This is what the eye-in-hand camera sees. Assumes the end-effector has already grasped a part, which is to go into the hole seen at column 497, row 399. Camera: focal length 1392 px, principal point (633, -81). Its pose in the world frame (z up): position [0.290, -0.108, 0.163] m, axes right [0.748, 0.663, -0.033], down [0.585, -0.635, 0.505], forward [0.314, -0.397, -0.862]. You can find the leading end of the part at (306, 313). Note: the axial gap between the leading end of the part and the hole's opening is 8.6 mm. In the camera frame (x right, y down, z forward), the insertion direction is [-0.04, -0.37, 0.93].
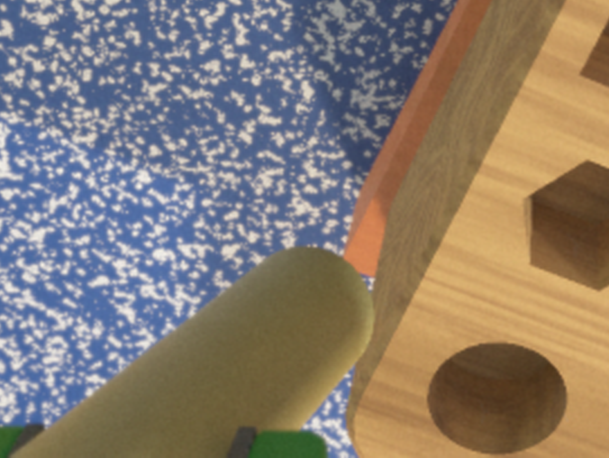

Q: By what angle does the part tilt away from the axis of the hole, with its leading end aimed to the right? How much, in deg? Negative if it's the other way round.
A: +11
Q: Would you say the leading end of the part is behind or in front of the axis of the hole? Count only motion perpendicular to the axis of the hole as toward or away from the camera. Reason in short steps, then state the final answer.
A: Leading end at (306, 313), hole at (497, 399)
Gap along the axis ≈ 8.6 mm
Pushed straight in, it lands at (320, 263)
Its miss has a component of 111.7 px toward the viewer
Scale that way ≈ 7.4 px/mm
Offset = 111.7 / 7.4 = 15.1 mm
Final answer: In front
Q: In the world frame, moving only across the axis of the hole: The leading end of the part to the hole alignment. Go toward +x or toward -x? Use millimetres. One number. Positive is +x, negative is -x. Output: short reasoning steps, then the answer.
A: Move to the right ≈ 21.7 mm, along [0.86, 0.51, -0.05]
Move away from the viewer ≈ 15.1 mm, along [0.51, -0.85, 0.17]
x: 21.7 × 0.86 + 15.1 × 0.51 = 26.4 mm
Final answer: +26.4
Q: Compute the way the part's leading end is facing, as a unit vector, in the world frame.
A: [0.36, -0.31, -0.88]
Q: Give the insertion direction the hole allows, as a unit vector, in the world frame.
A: [0.05, -0.17, -0.99]
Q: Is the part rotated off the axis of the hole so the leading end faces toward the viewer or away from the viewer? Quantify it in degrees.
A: Away, 18°
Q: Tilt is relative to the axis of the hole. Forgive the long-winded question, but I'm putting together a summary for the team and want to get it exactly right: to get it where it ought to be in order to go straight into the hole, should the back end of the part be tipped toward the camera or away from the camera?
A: Away
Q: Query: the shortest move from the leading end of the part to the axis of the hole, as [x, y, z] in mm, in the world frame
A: [26.3, -1.8, 1.5]
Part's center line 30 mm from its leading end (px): (185, 430)
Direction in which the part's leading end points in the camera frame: [0.09, -0.03, 1.00]
